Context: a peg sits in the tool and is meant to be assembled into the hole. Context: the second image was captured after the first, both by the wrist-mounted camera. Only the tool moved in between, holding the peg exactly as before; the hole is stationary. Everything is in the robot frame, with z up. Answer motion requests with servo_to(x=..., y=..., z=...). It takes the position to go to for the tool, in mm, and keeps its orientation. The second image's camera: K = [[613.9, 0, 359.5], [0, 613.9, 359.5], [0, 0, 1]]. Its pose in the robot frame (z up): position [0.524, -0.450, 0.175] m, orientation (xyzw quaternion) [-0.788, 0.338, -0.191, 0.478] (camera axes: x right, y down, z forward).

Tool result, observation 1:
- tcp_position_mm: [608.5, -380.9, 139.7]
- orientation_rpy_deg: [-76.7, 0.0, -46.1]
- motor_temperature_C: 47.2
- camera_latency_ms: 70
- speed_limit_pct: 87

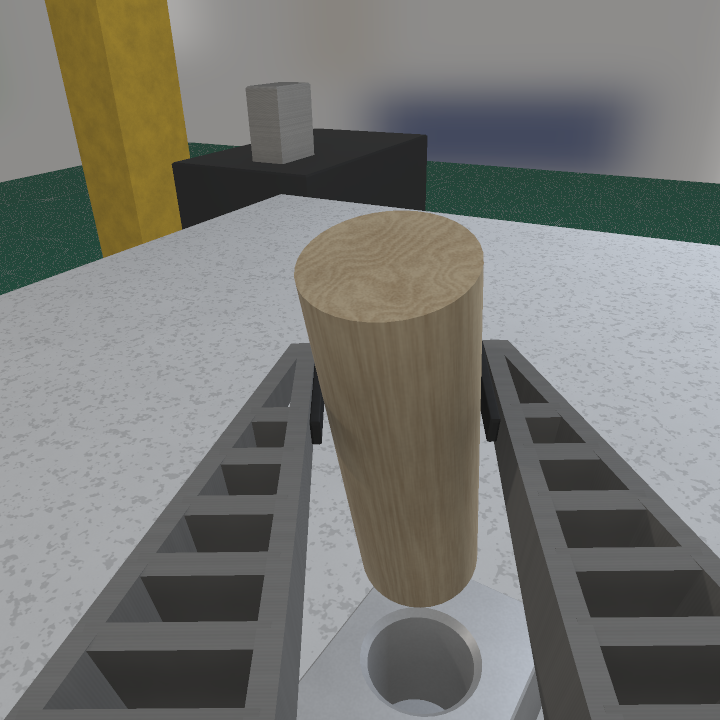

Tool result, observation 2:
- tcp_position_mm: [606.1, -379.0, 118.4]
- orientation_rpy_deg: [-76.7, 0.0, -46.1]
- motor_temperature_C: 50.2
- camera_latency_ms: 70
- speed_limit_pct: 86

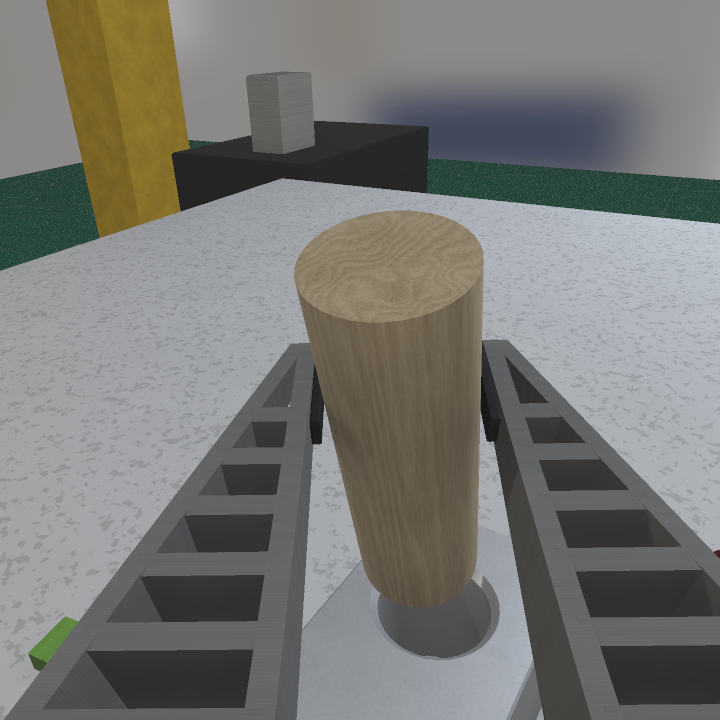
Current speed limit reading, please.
86%
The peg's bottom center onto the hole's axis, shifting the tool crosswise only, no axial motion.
servo_to(x=607.2, y=-383.7, z=118.4)
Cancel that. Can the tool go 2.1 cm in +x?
servo_to(x=627.1, y=-379.0, z=118.4)
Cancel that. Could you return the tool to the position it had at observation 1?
servo_to(x=608.5, y=-380.9, z=139.7)
